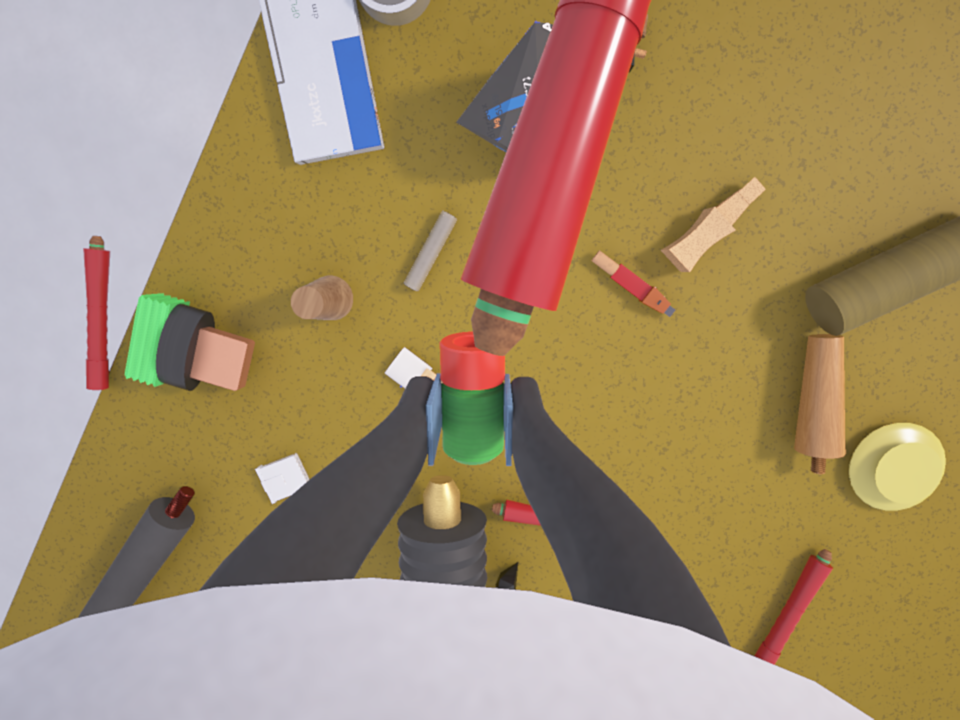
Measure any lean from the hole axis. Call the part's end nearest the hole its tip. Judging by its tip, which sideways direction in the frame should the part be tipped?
Right

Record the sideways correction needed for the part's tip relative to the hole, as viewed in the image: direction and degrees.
Right, 18°

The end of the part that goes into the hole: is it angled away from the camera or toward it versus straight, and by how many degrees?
Toward the camera, 9°

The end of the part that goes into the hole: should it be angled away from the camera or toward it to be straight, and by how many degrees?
Away from the camera, 9°

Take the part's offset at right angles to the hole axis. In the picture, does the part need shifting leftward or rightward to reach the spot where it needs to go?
It needs shifting leftward.

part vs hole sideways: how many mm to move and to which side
3.0 mm, left

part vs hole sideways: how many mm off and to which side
3.0 mm, right

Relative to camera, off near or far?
Near
